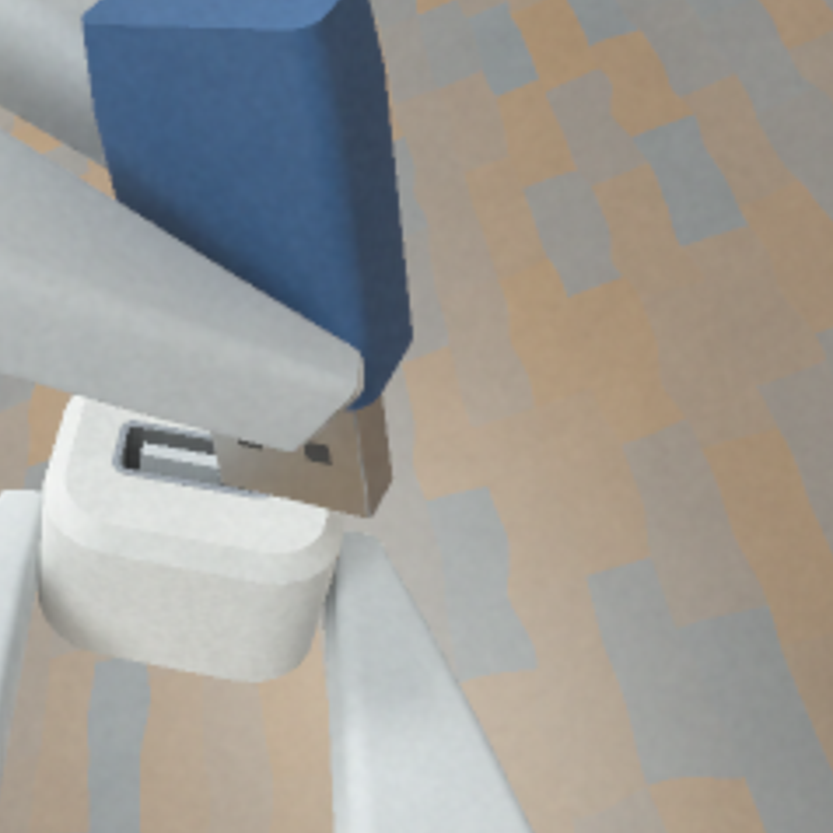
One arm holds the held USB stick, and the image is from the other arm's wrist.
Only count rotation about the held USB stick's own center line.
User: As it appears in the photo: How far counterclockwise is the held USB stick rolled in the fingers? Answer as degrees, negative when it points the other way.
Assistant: -20
